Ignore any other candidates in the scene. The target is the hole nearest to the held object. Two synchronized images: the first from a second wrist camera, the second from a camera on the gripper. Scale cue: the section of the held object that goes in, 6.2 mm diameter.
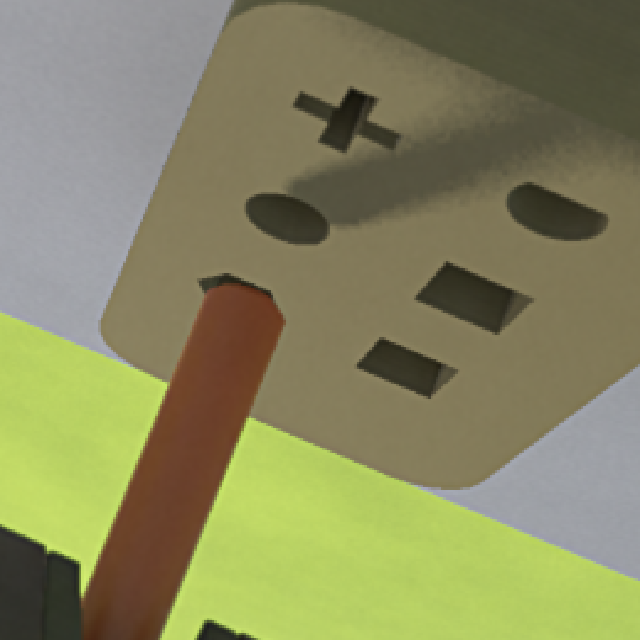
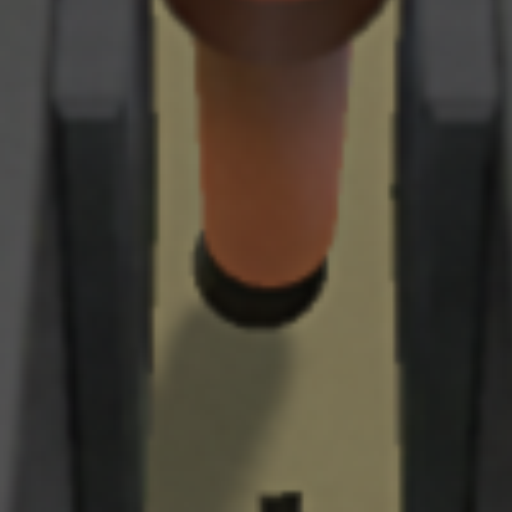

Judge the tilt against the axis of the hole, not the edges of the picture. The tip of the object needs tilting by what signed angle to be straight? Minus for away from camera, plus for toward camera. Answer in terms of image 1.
-1.5°
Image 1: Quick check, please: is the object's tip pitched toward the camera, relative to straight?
Yes
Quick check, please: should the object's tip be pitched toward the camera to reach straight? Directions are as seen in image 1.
No
